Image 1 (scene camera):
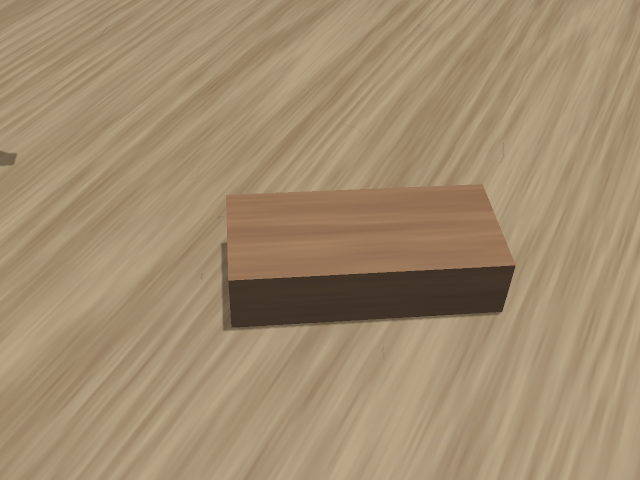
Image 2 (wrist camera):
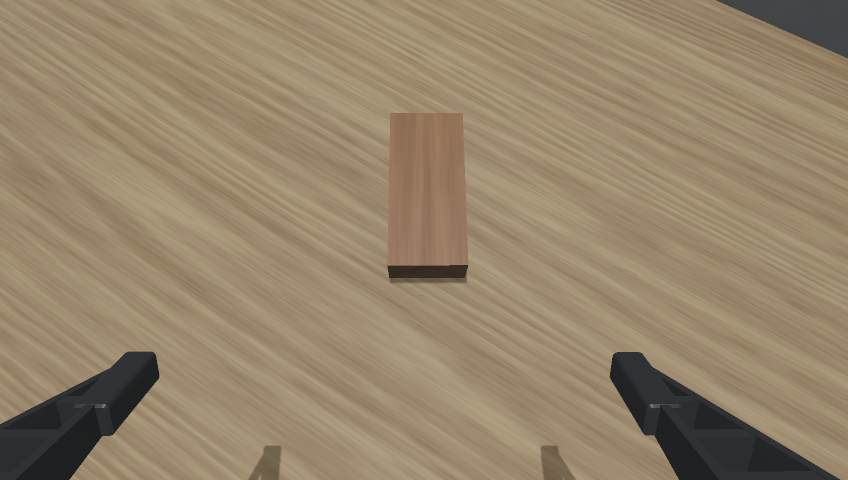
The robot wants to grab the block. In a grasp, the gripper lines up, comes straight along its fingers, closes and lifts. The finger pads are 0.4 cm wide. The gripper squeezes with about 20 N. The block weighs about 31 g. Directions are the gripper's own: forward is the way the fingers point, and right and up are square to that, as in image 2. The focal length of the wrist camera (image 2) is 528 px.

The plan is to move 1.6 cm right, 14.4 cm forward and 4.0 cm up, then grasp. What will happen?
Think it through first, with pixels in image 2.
Open fingertips: (327, 115) and (547, 117)
Their height above the table: 3.1 cm
Way in: clear.
Between the pads: nothing. They close 1.4 cm short of it.
Answer: The fingers miss it, and close on air.

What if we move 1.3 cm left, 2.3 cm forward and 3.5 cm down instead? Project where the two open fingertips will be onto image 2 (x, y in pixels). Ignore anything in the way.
(169, 428) and (523, 428)

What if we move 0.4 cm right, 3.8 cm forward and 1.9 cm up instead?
(227, 230) and (587, 231)

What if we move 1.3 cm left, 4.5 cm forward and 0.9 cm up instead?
(178, 254) and (518, 256)

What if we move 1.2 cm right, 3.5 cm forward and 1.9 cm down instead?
(263, 355) and (602, 355)
